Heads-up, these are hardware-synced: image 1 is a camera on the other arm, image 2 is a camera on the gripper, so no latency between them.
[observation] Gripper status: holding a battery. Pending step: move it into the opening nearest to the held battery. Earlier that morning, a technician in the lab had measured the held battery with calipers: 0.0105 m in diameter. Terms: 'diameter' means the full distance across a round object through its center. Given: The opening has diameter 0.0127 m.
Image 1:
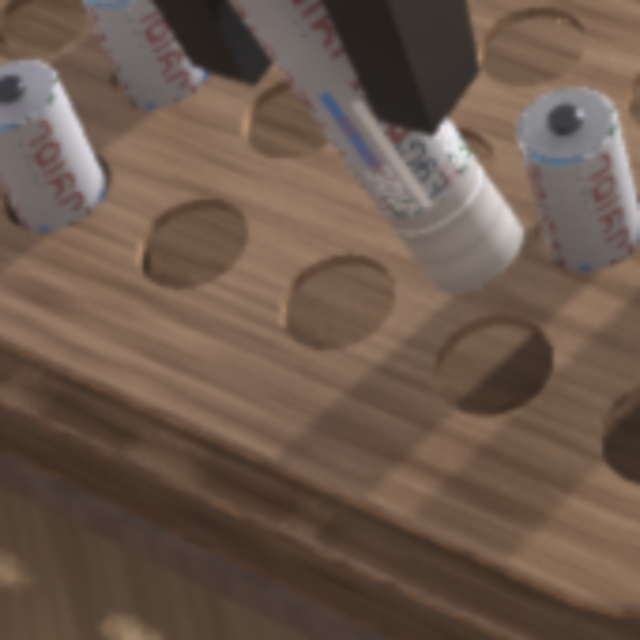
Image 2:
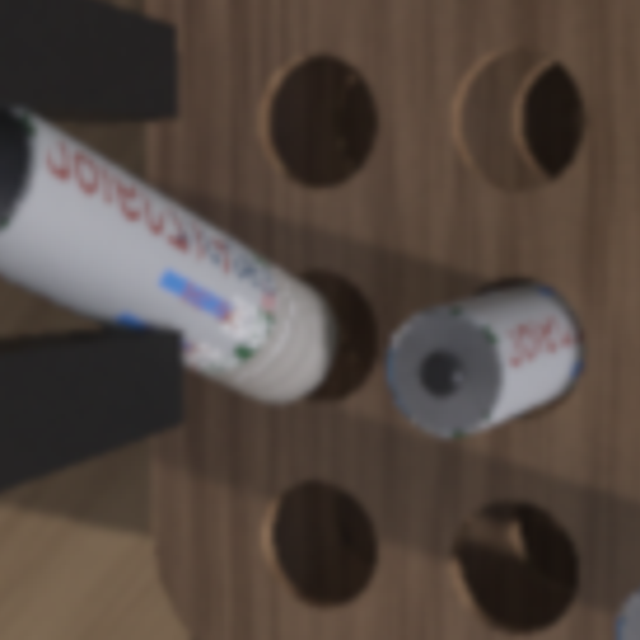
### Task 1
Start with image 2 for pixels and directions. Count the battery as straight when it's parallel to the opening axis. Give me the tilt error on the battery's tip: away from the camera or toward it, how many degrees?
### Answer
Away from the camera, 6°
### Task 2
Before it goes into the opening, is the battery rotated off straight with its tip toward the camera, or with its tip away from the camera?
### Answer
It's rotated with its tip away from the camera.
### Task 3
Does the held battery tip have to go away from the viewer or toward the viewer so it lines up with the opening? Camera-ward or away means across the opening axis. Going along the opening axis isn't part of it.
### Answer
away
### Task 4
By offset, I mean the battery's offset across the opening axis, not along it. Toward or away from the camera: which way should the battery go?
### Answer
Away from the camera
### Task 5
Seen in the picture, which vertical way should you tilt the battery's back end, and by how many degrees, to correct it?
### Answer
Down, 20°
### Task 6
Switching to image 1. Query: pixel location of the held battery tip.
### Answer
[478, 257]
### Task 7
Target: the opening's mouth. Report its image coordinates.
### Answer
[493, 364]
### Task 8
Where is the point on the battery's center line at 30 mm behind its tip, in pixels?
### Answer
[324, 36]
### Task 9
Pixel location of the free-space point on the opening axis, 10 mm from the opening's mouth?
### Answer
[474, 305]
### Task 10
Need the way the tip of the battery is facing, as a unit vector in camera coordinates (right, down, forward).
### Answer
[0.46, 0.75, 0.47]
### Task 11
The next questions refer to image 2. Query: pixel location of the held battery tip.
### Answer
[283, 343]
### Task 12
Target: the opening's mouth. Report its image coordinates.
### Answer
[318, 336]
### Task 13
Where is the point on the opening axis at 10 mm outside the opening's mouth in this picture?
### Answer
[266, 349]
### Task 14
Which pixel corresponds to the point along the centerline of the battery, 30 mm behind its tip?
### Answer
[89, 237]
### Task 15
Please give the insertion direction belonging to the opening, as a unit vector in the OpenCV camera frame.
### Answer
[0.53, -0.04, 0.85]
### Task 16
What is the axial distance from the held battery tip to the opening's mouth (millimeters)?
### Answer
13.1 mm
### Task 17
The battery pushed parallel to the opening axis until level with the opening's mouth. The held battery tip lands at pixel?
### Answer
[351, 327]
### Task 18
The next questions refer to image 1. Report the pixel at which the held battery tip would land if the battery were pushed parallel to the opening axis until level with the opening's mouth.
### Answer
[502, 336]
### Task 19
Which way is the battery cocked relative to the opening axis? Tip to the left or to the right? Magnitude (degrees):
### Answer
right, 14 degrees
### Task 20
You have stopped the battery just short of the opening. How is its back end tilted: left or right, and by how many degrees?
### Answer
Left, 14°
